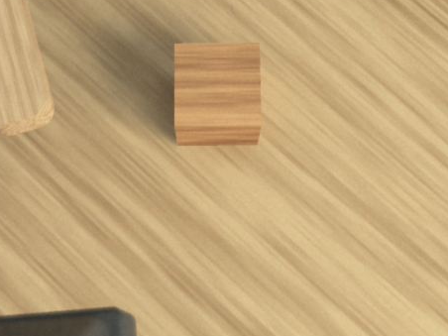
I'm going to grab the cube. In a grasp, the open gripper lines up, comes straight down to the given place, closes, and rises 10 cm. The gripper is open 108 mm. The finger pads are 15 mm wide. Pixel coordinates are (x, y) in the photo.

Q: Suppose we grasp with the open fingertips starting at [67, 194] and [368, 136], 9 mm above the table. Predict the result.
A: It slips out as the fingers close.
